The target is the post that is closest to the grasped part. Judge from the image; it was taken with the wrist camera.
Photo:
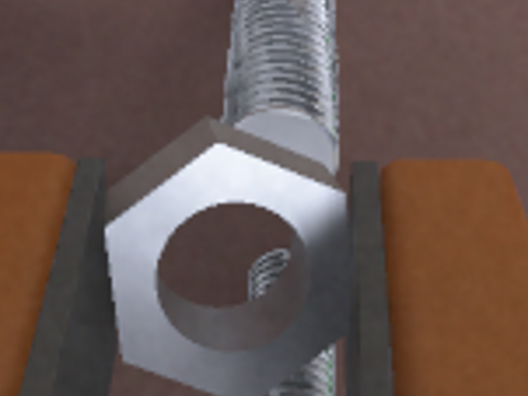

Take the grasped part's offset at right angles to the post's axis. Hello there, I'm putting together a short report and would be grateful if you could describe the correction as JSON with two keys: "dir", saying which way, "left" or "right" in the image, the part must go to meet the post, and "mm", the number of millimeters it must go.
{"dir": "right", "mm": 4}

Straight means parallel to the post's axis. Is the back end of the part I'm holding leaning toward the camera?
Yes.

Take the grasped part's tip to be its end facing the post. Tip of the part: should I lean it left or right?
Right.

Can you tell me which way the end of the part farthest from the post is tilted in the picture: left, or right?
Right

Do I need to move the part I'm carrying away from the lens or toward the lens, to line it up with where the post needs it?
I need to move it away from the lens.

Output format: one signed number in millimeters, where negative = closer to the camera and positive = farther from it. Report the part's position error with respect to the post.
-2

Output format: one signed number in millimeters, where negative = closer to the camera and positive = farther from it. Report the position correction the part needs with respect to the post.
2
